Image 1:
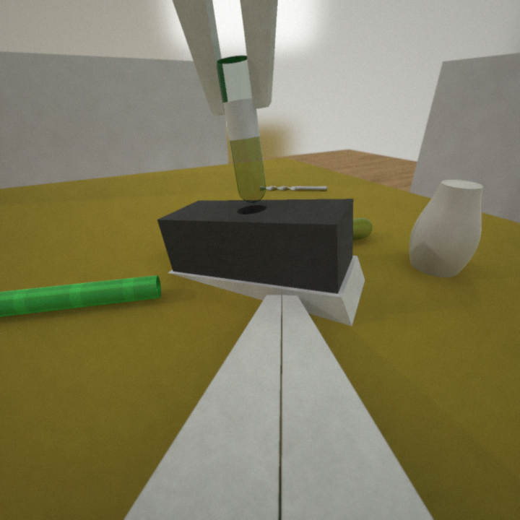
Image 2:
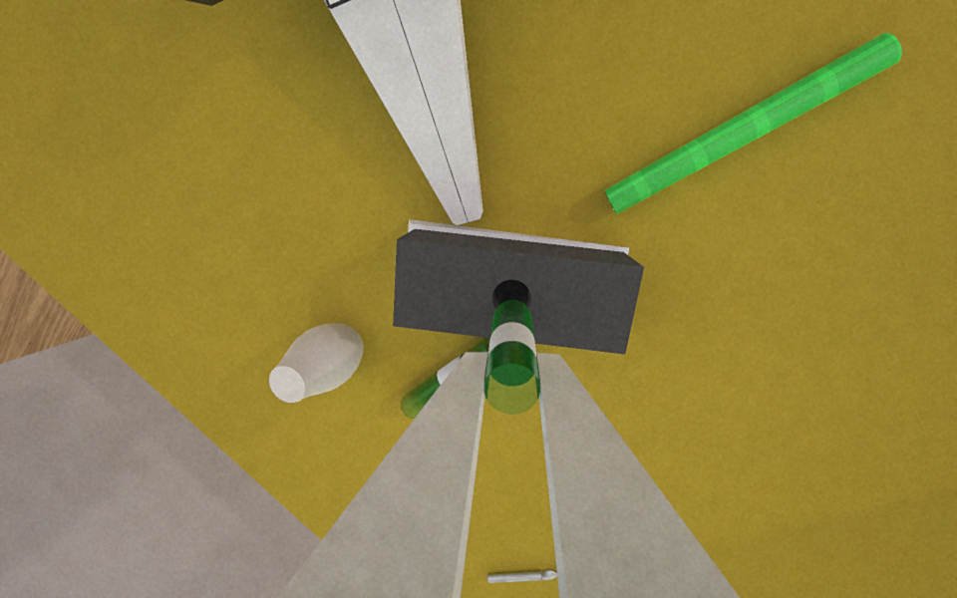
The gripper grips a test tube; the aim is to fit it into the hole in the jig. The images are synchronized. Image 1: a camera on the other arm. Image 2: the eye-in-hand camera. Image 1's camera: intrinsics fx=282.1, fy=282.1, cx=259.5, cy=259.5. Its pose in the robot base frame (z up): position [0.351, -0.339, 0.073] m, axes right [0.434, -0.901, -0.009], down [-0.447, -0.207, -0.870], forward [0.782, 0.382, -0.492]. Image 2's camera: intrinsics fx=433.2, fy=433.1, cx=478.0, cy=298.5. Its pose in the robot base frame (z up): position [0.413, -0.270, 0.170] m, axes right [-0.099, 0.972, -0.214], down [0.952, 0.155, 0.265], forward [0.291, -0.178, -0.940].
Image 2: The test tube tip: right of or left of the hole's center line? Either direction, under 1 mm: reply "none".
none
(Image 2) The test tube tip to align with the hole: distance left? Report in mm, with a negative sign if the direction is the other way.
0
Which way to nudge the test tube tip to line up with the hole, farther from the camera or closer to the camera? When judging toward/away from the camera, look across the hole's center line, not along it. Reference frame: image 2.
Closer
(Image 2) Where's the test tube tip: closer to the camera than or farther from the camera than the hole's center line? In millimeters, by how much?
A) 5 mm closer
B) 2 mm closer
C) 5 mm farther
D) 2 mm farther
C
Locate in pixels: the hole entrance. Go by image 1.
(251, 209)
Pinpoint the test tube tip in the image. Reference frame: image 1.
(253, 202)
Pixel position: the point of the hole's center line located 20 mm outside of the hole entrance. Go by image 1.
(244, 160)
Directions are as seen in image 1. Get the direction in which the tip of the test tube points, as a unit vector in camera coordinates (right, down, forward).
[0.13, 0.89, 0.43]
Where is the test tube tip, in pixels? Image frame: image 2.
(512, 313)
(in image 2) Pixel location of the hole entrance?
(511, 298)
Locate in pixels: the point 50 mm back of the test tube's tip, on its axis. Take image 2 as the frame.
(511, 385)
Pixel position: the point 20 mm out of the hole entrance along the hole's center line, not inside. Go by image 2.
(511, 318)
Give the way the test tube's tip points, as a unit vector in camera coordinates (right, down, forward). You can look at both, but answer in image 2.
[0.08, -0.28, 0.96]
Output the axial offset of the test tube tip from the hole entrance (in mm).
2 mm
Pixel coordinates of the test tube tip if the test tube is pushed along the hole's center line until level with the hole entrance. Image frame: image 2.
(512, 311)
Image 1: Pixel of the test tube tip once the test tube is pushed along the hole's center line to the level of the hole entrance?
(254, 206)
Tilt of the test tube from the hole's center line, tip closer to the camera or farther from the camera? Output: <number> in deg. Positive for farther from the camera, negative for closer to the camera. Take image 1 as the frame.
0
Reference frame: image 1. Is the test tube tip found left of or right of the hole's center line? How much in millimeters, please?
Right, 1 mm
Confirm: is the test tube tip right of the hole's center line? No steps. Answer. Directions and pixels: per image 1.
Yes
